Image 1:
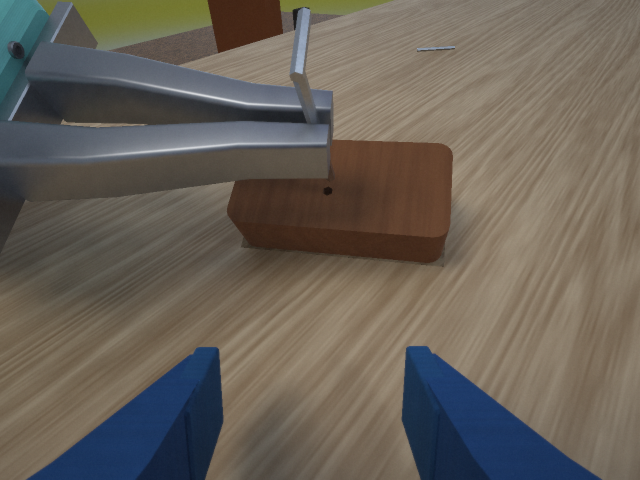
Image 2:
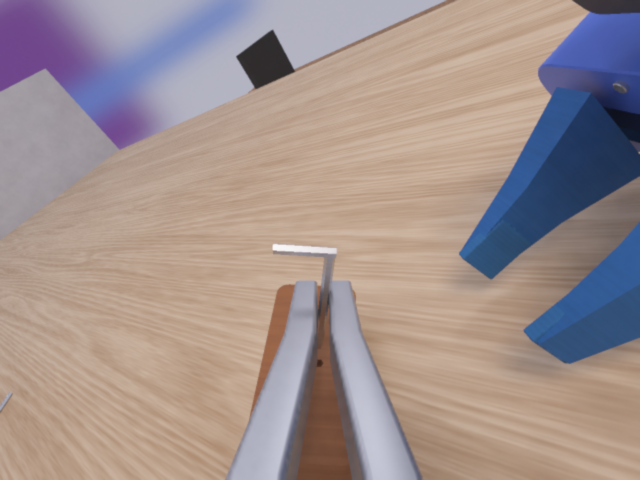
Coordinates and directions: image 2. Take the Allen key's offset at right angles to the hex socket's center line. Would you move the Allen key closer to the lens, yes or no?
Yes

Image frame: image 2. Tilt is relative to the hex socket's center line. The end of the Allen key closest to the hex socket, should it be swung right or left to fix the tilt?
It should be swung right.

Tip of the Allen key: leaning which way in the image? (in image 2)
Left
